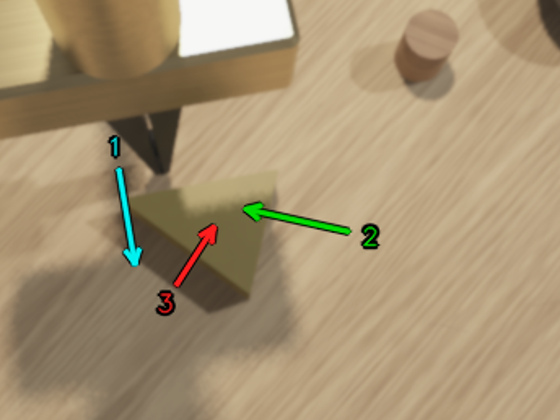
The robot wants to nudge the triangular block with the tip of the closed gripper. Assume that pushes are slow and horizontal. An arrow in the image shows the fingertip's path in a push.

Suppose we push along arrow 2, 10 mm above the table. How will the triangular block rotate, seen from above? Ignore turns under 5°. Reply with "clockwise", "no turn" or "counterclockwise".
counterclockwise
